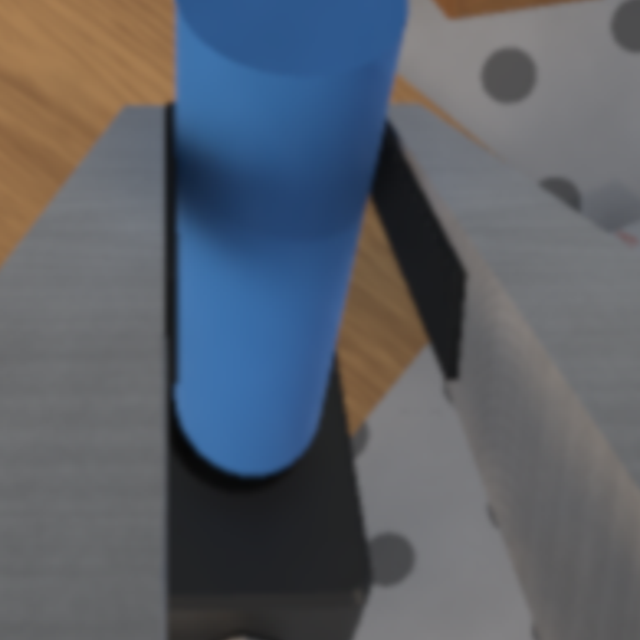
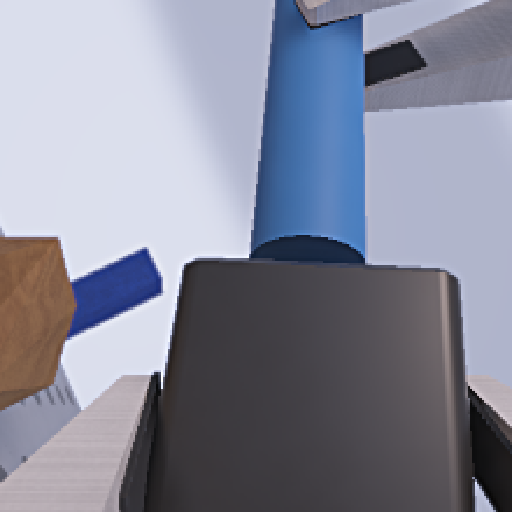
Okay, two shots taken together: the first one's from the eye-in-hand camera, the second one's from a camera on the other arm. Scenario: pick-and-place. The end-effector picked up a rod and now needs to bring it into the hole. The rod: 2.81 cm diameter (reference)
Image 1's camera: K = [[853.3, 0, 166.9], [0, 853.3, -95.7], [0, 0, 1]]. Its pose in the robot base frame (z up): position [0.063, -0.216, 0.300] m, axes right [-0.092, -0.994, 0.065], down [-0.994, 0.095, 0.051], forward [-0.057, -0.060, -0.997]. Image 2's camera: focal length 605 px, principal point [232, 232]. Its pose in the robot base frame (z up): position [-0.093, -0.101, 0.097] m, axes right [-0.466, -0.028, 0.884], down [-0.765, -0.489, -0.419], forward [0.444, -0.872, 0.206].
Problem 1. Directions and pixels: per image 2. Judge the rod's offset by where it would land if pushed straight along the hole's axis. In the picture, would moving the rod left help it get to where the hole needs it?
Yes
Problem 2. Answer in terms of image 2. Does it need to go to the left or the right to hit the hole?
left
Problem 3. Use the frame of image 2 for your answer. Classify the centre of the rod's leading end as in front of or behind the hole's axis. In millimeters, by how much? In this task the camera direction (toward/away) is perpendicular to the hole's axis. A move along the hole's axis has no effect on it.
2 mm behind
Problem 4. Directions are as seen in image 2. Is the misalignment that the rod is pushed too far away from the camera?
Yes
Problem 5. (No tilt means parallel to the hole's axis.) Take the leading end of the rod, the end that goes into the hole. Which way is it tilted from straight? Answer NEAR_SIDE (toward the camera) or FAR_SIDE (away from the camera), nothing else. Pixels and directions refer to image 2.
NEAR_SIDE
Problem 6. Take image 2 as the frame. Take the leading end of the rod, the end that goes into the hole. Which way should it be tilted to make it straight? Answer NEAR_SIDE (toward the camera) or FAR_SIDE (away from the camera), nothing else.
FAR_SIDE
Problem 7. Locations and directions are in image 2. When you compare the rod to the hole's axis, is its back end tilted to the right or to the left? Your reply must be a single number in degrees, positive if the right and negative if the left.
-1
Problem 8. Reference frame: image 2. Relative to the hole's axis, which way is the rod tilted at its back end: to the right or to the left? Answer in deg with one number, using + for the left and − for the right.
+1
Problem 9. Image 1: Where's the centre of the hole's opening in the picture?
[236, 405]
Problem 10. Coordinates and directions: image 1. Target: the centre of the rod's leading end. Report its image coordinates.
[247, 393]
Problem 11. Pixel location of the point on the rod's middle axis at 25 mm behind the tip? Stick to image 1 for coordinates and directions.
[254, 328]
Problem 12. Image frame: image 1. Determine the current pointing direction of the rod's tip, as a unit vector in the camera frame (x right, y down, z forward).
[0.01, 0.80, 0.60]
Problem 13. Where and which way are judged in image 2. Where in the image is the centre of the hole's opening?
[295, 302]
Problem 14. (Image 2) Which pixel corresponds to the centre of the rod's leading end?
[307, 265]
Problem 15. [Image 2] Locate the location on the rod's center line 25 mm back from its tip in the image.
[310, 181]
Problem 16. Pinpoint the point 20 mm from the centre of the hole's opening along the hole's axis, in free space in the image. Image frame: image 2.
[301, 227]
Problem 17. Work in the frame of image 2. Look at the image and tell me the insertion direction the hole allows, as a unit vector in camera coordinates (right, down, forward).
[-0.12, 0.87, -0.48]
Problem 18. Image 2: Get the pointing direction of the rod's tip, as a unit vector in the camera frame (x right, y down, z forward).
[-0.10, 0.85, -0.51]
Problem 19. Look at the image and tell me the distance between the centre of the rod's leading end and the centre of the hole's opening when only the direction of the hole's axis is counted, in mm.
10
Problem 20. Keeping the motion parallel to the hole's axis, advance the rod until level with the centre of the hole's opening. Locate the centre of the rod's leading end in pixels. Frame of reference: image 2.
[304, 306]
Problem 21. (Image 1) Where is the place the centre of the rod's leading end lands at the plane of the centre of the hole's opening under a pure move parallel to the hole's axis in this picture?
[246, 416]
